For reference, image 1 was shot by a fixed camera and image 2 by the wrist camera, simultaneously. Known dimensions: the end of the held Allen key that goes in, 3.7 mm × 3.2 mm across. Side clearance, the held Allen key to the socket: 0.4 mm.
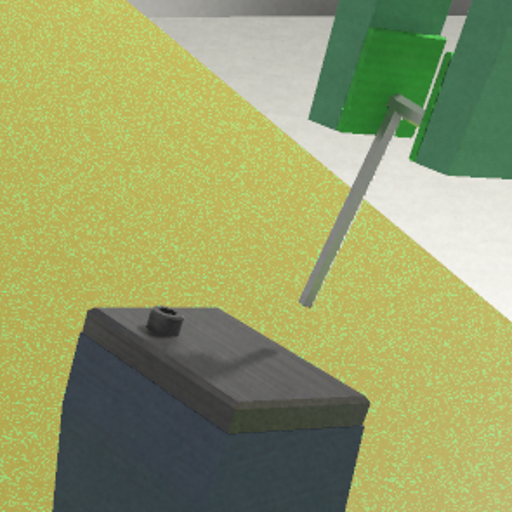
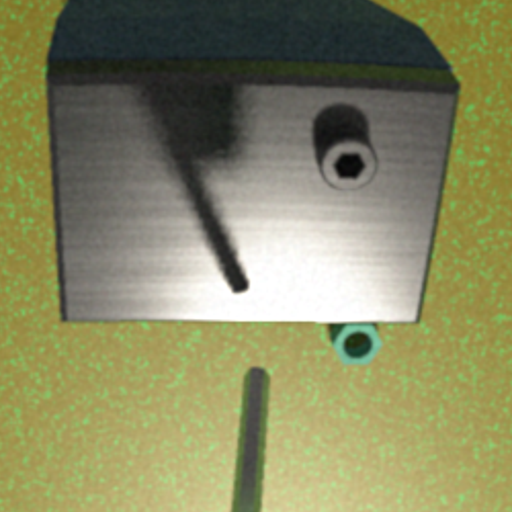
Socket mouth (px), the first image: (168, 311)
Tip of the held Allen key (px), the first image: (305, 304)
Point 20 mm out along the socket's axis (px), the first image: (192, 222)
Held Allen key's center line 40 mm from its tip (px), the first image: (386, 133)
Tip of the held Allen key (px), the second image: (257, 374)
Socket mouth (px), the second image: (349, 166)
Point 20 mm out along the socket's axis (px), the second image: (379, 244)
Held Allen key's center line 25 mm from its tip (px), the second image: (246, 505)
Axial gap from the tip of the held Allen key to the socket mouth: 5.7 mm
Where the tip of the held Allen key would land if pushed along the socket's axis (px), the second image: (253, 350)
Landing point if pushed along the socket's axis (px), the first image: (297, 328)
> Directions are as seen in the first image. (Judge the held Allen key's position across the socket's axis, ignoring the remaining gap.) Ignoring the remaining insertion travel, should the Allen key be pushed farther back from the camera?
No.
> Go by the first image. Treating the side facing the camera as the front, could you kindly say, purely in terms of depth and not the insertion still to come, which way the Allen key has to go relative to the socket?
Toward the front
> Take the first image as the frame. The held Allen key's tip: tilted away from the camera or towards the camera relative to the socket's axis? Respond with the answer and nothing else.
Away
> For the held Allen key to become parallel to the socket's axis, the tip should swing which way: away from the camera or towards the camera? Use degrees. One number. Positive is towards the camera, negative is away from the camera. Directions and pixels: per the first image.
4.4
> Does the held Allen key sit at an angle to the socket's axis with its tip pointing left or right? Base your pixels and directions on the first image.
Left
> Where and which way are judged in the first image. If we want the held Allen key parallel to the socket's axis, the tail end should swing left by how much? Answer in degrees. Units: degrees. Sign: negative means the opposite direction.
6.8
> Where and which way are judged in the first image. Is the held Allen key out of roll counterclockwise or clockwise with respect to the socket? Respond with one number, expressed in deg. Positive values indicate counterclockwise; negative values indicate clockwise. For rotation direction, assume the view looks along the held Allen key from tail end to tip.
1.8
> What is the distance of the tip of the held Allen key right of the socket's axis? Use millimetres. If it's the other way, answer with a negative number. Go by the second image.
-18.7
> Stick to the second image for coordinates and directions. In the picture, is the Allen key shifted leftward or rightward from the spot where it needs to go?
It's shifted leftward.
